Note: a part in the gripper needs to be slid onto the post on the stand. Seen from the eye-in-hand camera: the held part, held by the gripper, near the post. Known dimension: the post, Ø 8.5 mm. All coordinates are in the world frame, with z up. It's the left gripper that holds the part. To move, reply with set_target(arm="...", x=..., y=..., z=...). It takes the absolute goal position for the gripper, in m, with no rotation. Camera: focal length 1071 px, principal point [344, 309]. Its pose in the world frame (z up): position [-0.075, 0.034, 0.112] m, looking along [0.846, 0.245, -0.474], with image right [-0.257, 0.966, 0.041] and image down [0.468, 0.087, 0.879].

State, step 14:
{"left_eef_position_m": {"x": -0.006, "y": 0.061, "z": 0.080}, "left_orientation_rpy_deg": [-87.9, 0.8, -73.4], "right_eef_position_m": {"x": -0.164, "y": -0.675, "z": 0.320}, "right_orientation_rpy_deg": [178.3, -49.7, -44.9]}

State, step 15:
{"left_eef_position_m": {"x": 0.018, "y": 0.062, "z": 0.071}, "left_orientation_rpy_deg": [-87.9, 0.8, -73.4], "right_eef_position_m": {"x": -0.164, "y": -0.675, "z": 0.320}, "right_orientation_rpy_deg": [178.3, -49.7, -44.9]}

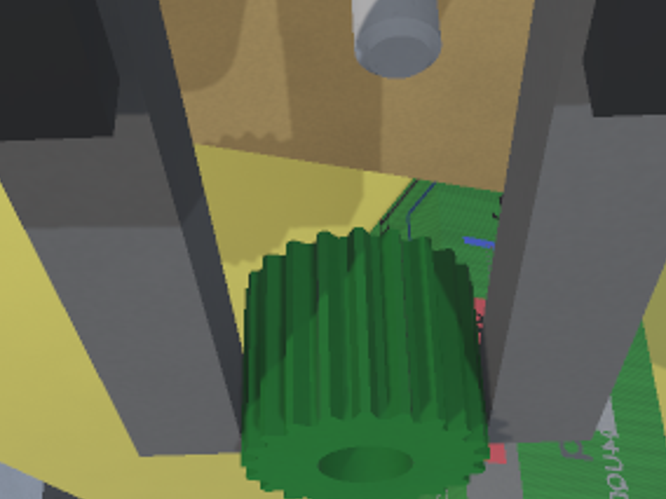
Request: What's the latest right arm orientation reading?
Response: [178.3, -49.7, -44.9]
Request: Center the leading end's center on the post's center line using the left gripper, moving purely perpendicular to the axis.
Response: set_target(arm="left", x=0.002, y=0.063, z=0.071)
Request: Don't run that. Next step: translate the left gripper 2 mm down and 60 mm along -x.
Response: set_target(arm="left", x=-0.042, y=0.062, z=0.069)
